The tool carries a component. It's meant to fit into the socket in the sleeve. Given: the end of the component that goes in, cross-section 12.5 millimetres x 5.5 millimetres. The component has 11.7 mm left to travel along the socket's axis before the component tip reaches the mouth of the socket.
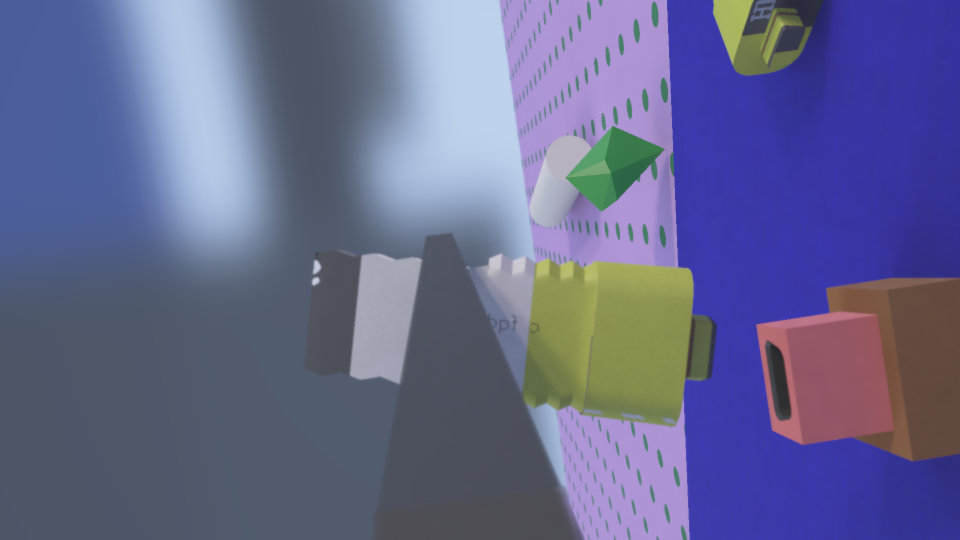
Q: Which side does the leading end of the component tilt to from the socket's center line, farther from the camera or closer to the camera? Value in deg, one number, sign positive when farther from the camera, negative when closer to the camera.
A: -1
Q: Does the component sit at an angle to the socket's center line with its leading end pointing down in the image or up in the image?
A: Down
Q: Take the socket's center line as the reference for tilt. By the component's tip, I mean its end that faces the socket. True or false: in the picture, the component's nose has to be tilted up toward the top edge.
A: True
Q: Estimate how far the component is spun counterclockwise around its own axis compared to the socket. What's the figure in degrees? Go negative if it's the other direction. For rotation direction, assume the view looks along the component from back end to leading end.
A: -1
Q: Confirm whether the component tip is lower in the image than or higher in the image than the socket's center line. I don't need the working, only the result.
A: Higher
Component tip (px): (710, 349)
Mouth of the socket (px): (778, 381)
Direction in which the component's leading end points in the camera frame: [0.99, 0.10, -0.02]
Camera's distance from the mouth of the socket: 16.6 cm
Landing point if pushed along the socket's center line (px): (771, 340)
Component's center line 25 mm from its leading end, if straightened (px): (579, 370)
